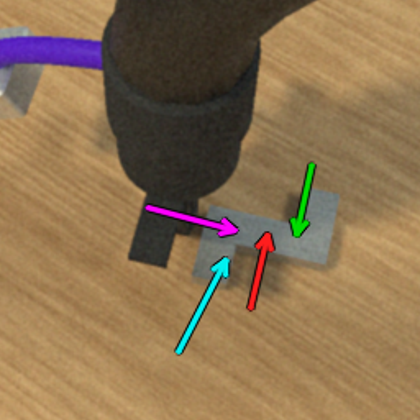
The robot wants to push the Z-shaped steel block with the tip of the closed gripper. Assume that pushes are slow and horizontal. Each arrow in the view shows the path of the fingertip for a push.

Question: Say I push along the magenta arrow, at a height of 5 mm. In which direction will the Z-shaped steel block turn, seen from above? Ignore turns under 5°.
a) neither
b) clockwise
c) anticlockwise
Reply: a
